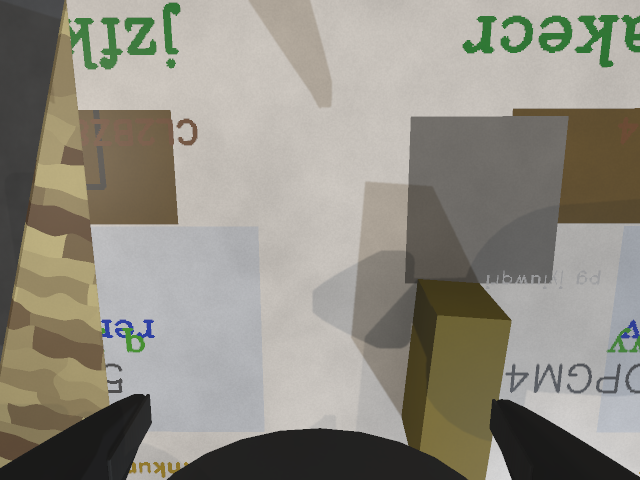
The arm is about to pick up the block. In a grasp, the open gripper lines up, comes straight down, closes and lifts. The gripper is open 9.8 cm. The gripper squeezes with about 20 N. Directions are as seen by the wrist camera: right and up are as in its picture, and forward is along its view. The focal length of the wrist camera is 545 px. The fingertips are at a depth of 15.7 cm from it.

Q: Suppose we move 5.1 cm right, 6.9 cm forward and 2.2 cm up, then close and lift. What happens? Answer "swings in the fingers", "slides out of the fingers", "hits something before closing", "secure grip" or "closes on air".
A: secure grip

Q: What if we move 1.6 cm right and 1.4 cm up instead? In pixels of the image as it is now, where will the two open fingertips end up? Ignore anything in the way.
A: (205, 359) and (545, 364)

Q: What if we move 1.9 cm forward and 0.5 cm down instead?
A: (169, 405) and (472, 409)

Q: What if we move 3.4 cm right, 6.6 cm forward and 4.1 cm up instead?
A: (284, 259) and (523, 263)
